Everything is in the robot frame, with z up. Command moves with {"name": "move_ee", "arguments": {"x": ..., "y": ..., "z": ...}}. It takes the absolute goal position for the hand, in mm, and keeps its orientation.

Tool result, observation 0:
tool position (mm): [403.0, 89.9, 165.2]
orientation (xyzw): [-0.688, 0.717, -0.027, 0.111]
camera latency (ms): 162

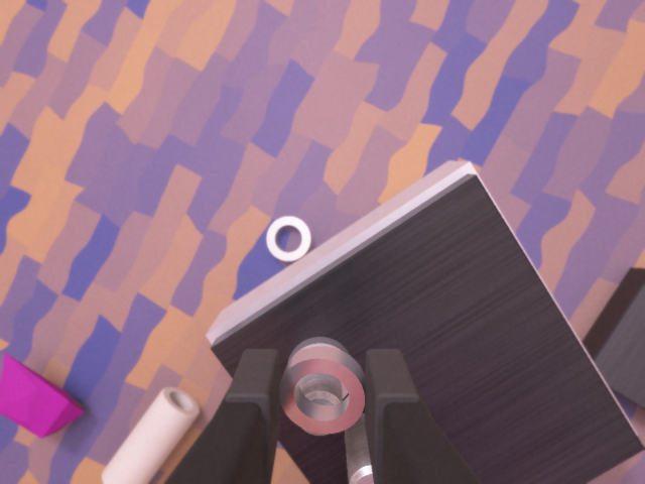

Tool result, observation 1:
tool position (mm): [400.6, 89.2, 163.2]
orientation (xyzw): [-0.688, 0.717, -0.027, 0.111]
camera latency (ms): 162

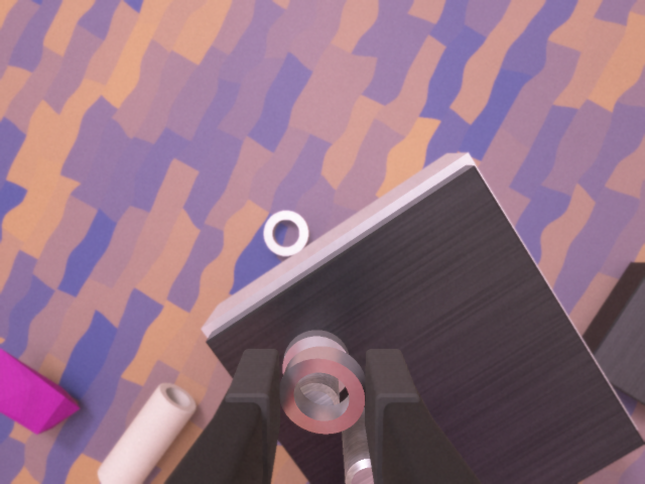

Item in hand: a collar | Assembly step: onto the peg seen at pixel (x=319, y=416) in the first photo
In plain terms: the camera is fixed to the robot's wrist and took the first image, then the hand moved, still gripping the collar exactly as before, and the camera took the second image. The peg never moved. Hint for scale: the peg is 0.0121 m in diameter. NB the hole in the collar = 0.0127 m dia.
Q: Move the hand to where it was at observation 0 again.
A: {"name": "move_ee", "arguments": {"x": 403.0, "y": 89.9, "z": 165.2}}
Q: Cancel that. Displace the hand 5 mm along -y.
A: {"name": "move_ee", "arguments": {"x": 400.6, "y": 84.2, "z": 163.2}}
